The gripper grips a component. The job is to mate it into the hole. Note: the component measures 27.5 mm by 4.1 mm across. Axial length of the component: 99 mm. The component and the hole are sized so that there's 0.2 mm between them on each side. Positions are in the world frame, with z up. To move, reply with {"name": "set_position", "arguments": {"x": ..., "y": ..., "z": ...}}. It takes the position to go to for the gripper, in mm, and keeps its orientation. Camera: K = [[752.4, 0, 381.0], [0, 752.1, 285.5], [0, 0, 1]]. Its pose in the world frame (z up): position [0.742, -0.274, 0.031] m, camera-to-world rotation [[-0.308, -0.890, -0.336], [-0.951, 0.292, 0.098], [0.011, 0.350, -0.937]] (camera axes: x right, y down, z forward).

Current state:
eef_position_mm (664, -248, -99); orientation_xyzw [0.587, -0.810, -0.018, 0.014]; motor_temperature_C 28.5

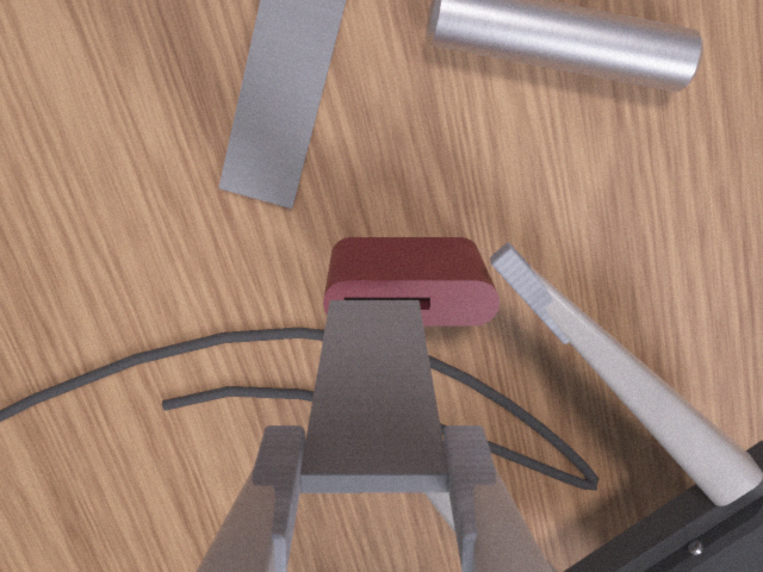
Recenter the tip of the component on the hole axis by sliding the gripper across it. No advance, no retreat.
{"name": "set_position", "arguments": {"x": 660, "y": -251, "z": -99}}

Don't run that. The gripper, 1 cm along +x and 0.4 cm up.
{"name": "set_position", "arguments": {"x": 674, "y": -248, "z": -95}}
